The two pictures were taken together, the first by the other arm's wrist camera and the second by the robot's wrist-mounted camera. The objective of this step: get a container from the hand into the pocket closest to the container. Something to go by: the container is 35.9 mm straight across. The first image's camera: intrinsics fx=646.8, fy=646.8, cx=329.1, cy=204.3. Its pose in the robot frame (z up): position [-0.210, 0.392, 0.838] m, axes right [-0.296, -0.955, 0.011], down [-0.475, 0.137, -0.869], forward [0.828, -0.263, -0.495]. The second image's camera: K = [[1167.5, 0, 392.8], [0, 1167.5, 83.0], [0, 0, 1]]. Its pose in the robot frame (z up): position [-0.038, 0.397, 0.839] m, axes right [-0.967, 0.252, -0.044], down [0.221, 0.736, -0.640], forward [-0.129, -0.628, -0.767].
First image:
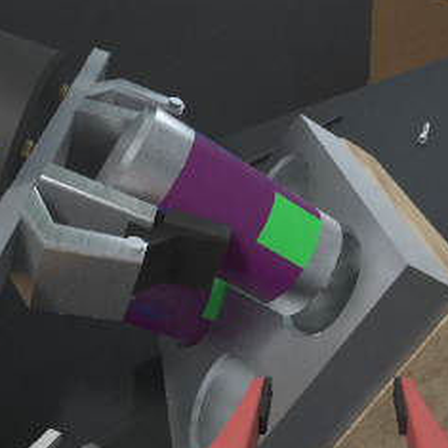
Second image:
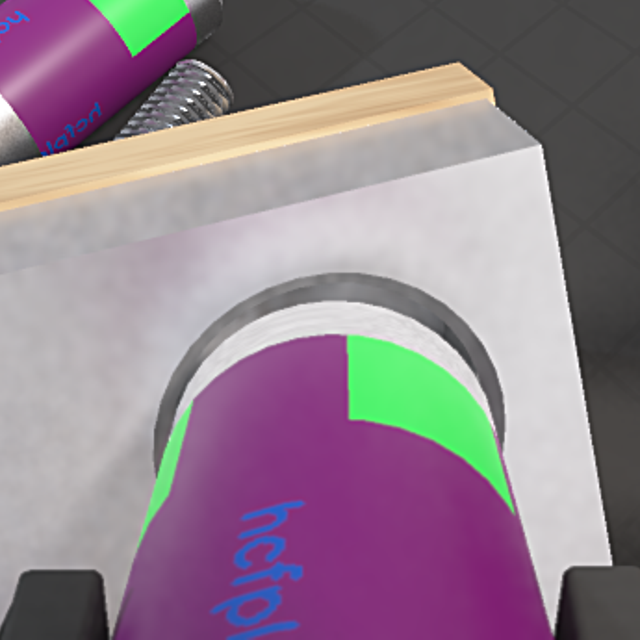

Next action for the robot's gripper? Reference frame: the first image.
Tilt the container's rear end 4° down in the image and 6° toward the camera, pivoting on its leading end. Shift the container 2.2 mm down in the image and 0.7 mm away from the camera. Then push it straight in.
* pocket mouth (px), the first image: [319, 279]
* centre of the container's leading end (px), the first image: [311, 268]
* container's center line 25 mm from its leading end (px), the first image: [250, 232]
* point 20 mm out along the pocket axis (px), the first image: [272, 257]
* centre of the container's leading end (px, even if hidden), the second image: [334, 445]
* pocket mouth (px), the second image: [334, 440]
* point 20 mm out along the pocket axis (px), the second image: [358, 538]
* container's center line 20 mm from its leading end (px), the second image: [333, 549]
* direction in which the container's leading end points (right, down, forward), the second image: [-0.05, -0.19, 0.98]
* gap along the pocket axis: 5.1 mm
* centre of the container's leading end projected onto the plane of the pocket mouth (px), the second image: [328, 424]
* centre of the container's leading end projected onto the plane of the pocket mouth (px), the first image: [323, 274]
